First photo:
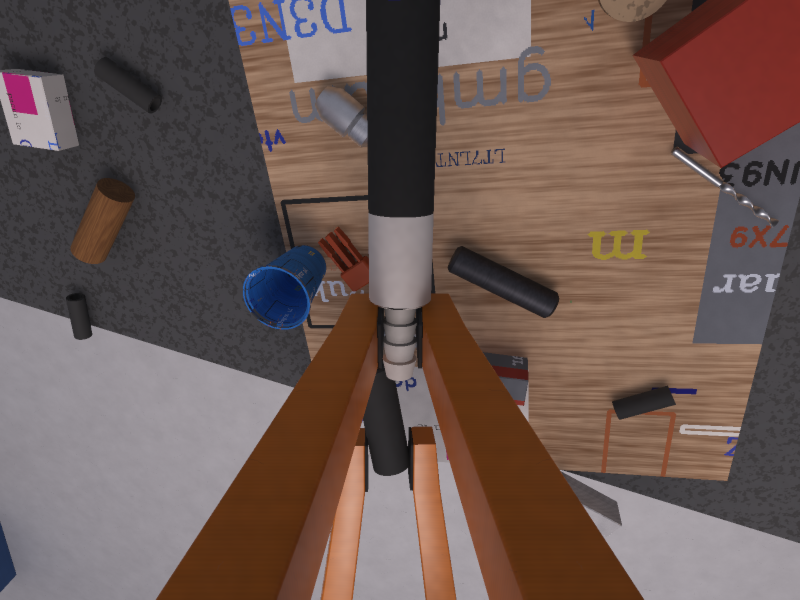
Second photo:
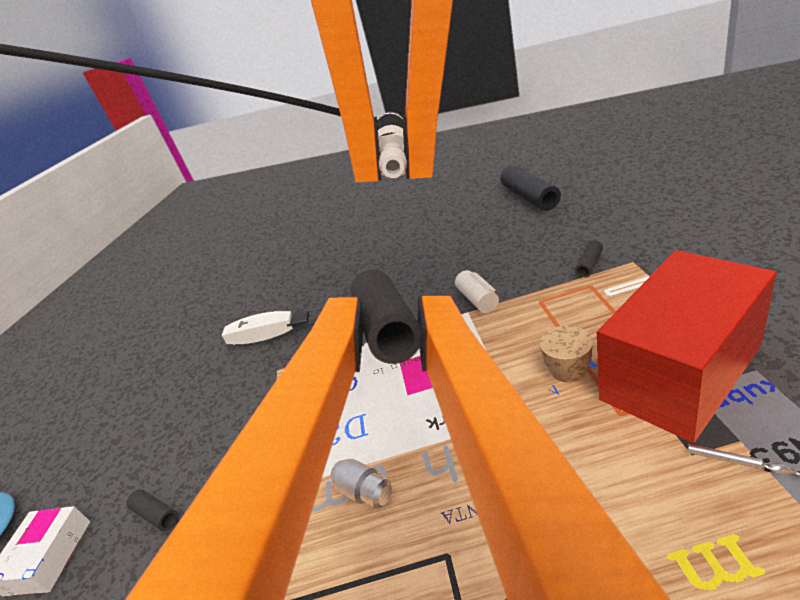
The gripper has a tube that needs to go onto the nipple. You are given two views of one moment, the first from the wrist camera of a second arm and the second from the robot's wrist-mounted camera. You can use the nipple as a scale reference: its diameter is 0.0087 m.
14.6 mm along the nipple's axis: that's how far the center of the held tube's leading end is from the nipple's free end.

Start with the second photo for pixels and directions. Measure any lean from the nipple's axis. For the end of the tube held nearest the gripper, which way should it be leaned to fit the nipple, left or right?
left
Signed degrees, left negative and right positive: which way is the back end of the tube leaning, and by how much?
+10°
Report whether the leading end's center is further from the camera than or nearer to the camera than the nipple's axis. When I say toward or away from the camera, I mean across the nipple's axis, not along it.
further
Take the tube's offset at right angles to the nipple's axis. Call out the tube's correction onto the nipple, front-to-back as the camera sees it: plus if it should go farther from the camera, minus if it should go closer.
-34.4 mm
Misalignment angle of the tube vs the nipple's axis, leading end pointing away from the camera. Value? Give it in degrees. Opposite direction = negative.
6
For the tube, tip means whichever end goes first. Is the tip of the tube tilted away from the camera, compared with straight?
Yes
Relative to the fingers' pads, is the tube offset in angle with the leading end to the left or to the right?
left
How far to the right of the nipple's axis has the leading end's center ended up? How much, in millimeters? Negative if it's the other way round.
-5.7
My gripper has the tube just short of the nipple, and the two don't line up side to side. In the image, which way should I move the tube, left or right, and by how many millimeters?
Right, 5.7 mm
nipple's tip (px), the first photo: [399, 374]
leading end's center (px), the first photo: [372, 366]
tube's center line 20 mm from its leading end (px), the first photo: [383, 420]
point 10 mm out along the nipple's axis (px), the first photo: [399, 408]
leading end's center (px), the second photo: [371, 290]
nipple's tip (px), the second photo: [393, 166]
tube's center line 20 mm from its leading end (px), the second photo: [383, 313]
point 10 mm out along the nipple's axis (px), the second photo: [393, 173]
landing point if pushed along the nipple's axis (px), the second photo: [372, 271]
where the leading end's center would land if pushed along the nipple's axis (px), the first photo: [371, 325]
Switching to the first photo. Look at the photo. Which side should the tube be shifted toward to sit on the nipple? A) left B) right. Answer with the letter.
B
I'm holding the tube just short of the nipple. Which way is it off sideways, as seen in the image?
Left.
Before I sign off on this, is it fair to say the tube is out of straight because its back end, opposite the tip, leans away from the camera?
No
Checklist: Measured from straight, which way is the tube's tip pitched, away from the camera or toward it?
The tip is pitched 5° away from the camera.
